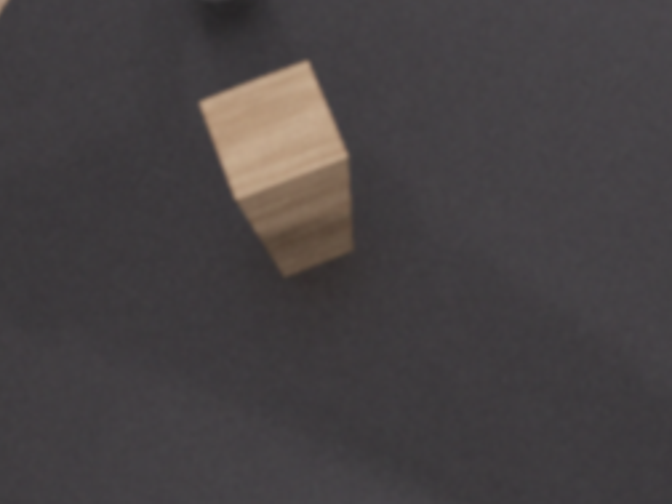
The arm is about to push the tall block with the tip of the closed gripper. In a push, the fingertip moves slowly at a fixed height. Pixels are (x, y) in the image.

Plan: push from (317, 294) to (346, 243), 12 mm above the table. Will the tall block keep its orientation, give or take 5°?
No.
